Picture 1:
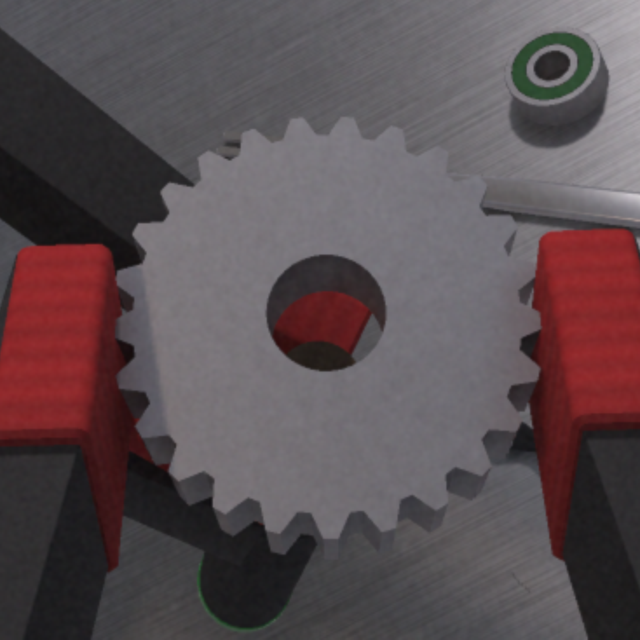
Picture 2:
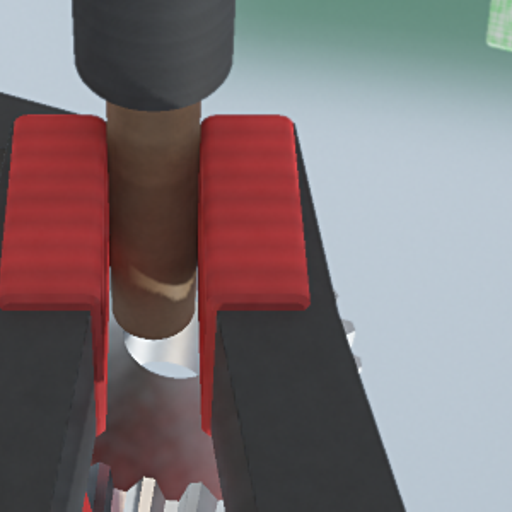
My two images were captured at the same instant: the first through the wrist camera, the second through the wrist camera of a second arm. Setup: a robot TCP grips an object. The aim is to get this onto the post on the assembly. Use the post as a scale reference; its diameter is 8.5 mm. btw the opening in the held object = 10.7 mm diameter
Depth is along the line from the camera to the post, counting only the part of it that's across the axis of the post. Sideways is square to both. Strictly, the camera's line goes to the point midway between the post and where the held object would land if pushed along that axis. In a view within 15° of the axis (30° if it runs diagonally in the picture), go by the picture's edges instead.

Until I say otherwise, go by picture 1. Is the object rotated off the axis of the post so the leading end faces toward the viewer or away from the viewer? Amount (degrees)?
away, 6°

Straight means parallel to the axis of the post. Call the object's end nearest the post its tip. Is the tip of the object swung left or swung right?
It's swung right.

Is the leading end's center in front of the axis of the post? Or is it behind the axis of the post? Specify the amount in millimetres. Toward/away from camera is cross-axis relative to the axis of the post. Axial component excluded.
behind, 2.3 mm

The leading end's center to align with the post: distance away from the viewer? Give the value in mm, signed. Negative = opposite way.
-2.3
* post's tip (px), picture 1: [319, 383]
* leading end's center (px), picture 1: [327, 345]
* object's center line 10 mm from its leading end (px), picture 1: [326, 312]
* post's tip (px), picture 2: [153, 304]
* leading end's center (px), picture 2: [175, 335]
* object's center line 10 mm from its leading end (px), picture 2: [164, 400]
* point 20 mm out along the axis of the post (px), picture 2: [153, 418]
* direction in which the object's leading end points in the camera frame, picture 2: [0.11, -0.85, -0.51]
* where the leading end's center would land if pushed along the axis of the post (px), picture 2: [175, 311]
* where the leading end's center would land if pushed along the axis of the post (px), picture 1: [322, 359]

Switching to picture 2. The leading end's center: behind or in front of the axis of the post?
in front

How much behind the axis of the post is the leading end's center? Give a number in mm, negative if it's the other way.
-0.8
